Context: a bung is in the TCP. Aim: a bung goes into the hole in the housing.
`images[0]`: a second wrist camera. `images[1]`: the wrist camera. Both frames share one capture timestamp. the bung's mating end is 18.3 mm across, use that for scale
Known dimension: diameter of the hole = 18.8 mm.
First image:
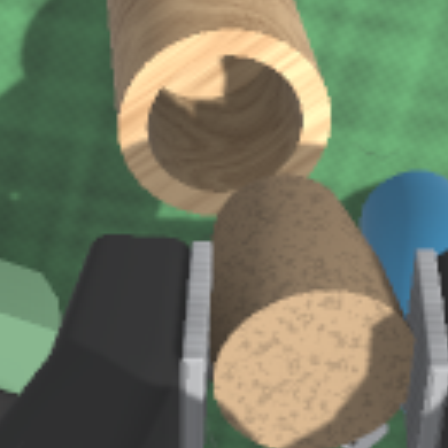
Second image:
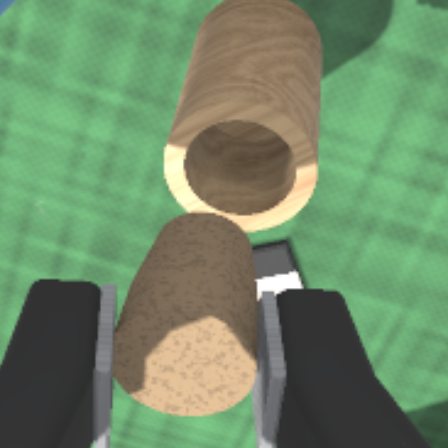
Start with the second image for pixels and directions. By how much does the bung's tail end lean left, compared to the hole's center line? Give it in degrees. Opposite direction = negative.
0

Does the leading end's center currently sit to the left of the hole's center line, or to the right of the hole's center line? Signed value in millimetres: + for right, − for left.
-3.3
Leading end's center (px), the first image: (279, 231)
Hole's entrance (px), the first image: (225, 125)
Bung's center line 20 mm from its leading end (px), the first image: (309, 346)
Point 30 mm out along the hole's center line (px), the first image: (257, 269)
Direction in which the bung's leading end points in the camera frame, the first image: [-0.15, -0.41, 0.90]
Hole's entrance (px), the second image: (240, 169)
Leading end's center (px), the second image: (204, 251)
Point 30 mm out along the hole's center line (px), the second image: (221, 284)
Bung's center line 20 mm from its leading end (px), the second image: (186, 342)
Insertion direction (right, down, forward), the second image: [0.14, -0.50, 0.85]
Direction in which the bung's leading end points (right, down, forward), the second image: [0.14, -0.50, 0.85]
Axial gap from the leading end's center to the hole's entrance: 23.0 mm
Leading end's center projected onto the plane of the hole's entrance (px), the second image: (220, 166)
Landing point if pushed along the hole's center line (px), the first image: (252, 125)
